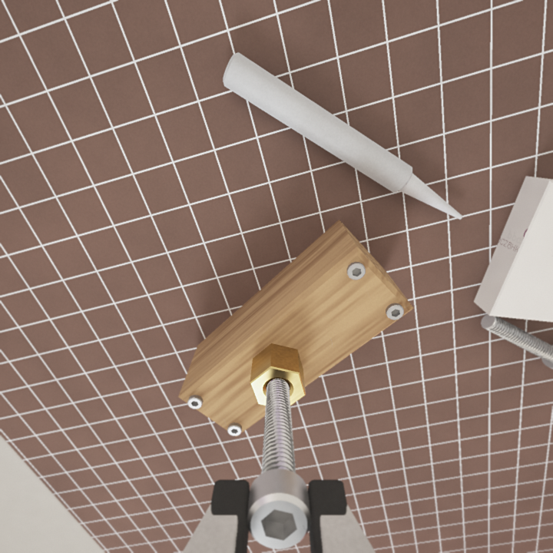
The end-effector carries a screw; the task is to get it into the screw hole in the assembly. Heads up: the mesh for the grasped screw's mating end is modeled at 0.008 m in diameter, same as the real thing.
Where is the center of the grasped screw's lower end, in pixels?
(277, 388)
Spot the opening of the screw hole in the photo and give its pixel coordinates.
(278, 389)
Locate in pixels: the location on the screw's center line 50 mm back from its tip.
(278, 519)
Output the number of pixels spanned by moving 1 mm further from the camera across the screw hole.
2.2
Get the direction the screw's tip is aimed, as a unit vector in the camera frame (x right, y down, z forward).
[-0.01, -0.17, 0.99]
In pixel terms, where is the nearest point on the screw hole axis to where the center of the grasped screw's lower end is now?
(278, 391)
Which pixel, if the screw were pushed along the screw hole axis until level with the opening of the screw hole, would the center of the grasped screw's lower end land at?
(277, 386)
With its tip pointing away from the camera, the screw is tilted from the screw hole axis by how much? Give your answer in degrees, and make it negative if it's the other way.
15
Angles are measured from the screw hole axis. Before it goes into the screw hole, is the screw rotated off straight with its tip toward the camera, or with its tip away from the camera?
It's rotated with its tip away from the camera.
